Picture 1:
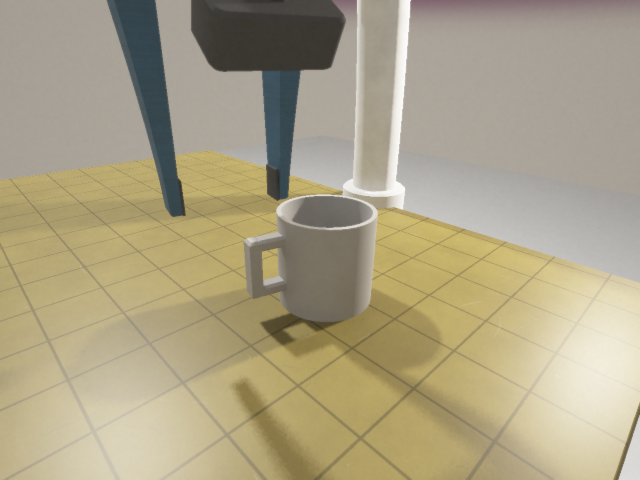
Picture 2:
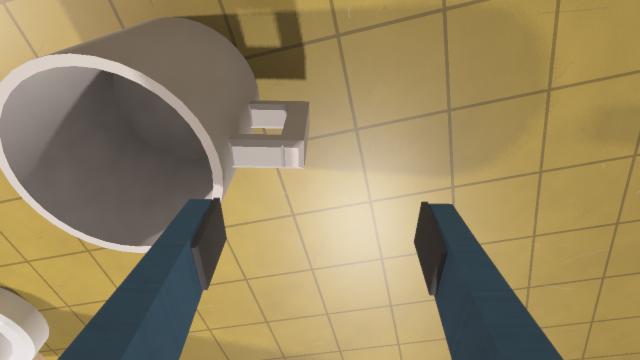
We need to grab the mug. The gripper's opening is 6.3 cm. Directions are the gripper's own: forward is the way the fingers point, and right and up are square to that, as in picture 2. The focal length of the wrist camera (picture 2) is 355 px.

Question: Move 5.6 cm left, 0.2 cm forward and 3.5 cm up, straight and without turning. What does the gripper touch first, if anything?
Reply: Nothing

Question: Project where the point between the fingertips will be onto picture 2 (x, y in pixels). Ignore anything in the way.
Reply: [122, 113]
